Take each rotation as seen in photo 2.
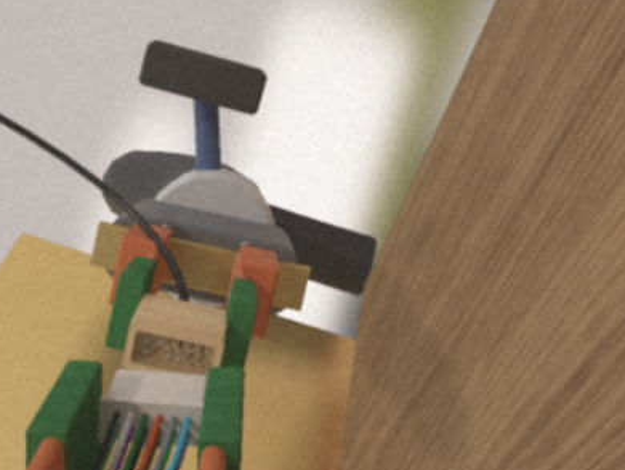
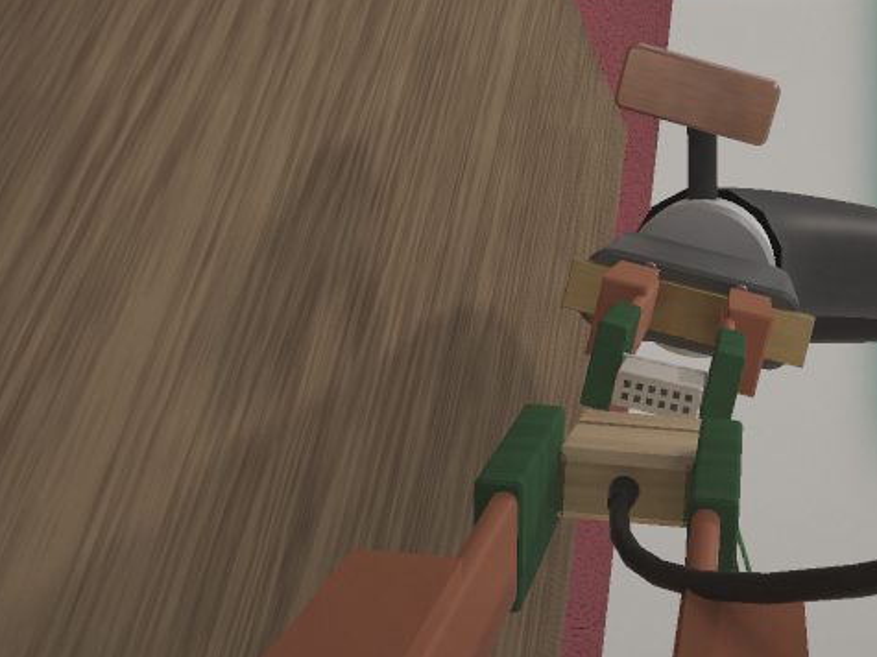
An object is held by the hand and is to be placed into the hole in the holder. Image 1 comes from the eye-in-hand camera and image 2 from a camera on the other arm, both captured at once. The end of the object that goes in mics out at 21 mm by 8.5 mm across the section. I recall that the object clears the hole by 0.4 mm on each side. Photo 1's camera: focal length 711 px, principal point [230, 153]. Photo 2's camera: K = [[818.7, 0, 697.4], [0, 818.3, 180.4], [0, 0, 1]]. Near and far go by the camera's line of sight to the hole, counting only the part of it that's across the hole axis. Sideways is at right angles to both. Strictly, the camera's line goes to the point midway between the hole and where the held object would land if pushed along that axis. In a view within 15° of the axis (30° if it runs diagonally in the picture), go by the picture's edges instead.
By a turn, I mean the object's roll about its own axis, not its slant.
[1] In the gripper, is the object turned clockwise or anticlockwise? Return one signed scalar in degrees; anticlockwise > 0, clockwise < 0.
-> 1.5
